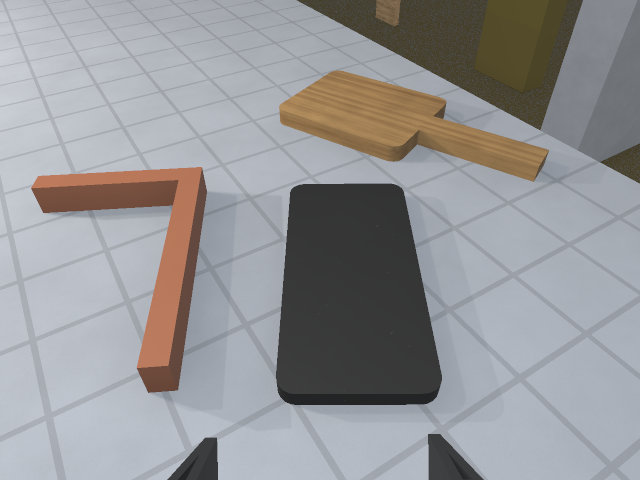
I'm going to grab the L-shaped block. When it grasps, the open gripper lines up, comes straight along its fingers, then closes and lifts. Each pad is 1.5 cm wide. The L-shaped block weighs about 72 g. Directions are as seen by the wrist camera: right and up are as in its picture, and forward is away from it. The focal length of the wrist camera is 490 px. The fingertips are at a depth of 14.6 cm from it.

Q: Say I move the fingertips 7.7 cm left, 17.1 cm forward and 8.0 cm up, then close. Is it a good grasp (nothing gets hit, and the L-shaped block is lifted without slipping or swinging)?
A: Yes.

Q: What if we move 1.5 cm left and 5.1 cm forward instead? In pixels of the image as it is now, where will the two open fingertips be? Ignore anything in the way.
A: (206, 404) and (362, 402)
